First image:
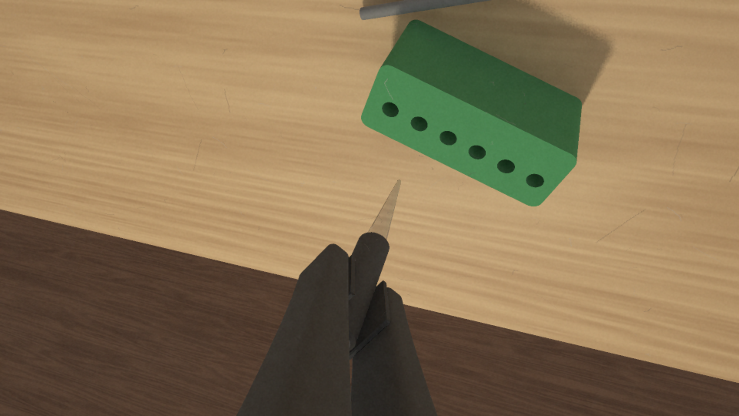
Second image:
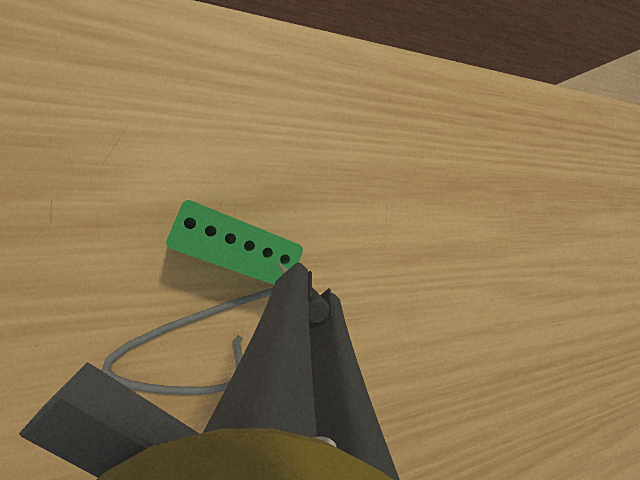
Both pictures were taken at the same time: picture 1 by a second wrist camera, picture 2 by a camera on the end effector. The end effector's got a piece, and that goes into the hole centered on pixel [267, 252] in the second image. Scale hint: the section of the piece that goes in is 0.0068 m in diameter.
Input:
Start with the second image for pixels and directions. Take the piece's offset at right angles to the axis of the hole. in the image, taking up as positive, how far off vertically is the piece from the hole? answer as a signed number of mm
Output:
-5.3 mm
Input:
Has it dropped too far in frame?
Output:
Yes
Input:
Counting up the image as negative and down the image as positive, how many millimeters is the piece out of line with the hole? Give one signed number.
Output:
+5.3 mm
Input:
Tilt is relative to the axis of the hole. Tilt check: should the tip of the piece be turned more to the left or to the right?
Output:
left
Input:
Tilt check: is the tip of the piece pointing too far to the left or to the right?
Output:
right
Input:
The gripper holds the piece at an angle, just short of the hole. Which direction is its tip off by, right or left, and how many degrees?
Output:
Right, 4.7 degrees
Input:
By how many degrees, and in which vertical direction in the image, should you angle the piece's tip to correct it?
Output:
10.0° down
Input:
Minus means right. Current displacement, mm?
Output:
4.2 mm
